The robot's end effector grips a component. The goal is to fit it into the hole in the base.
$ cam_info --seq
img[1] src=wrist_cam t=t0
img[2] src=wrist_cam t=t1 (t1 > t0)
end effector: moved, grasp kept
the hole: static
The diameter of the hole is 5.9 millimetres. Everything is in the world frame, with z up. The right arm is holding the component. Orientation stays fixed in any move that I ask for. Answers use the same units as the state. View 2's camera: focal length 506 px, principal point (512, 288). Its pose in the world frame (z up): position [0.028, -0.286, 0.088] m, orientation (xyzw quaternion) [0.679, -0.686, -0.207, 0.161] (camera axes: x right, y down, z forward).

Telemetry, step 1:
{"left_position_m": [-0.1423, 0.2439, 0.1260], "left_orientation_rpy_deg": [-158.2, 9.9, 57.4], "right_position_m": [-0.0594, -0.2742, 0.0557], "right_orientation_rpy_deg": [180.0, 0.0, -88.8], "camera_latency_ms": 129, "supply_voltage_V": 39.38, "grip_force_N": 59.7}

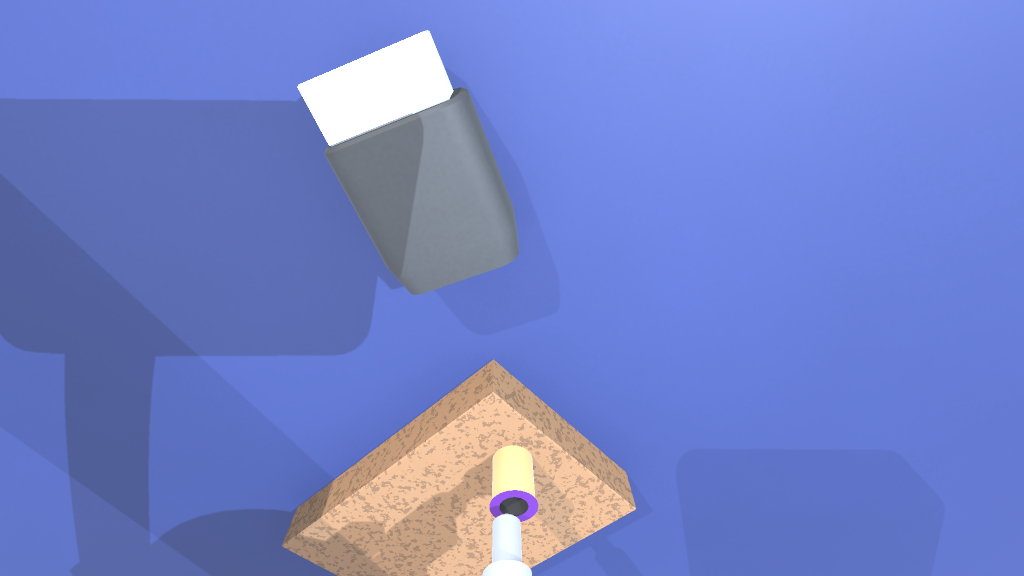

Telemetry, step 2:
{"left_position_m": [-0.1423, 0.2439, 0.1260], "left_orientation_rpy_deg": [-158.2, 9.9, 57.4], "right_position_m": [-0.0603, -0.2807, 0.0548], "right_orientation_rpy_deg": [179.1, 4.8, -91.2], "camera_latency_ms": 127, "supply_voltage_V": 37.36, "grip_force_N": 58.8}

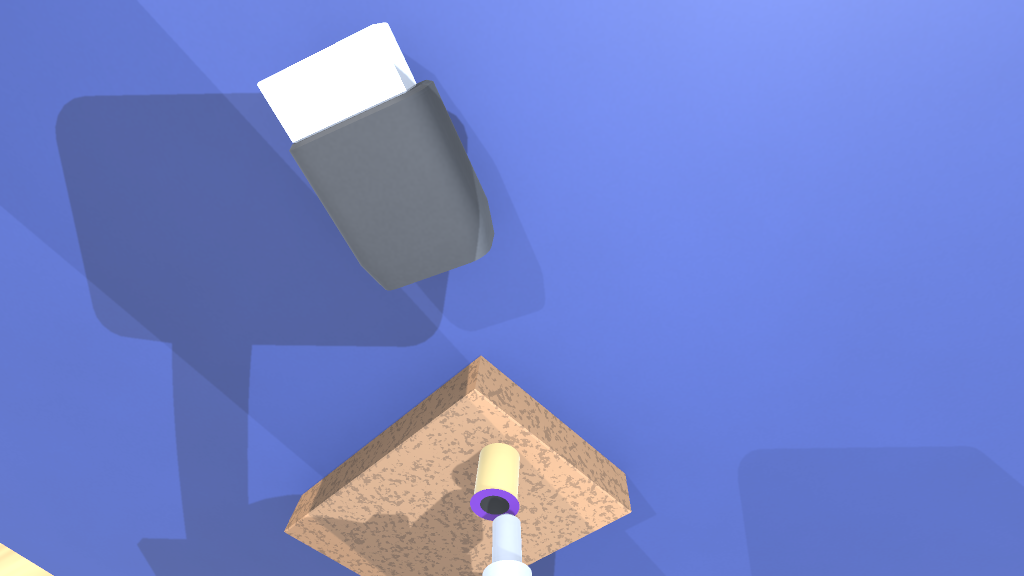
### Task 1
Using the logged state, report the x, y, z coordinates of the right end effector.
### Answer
[-0.0603, -0.2807, 0.0548]

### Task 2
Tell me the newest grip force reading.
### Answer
58.8 N
